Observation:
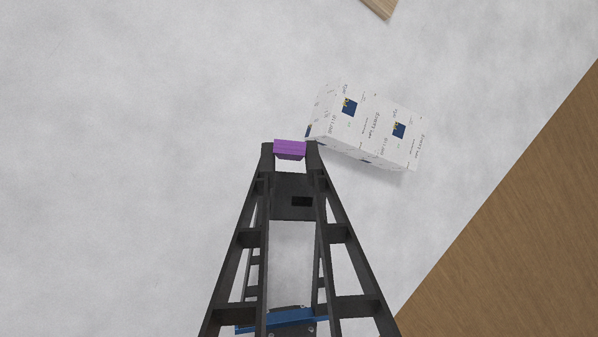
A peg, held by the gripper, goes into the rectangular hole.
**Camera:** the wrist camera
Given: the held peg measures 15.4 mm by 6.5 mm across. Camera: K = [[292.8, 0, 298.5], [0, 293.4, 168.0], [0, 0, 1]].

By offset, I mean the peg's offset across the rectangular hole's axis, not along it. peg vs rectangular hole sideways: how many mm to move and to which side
9.8 mm, right

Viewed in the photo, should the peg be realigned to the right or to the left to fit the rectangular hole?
Right

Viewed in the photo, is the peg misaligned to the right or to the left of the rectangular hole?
Left

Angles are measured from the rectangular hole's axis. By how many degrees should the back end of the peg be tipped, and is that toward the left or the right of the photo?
14°, toward the right.

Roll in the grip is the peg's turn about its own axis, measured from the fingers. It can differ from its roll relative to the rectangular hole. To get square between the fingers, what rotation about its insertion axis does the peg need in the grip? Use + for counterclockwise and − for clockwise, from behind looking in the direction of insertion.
8°

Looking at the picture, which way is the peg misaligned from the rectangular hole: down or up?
Up

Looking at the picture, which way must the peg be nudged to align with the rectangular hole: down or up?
Down
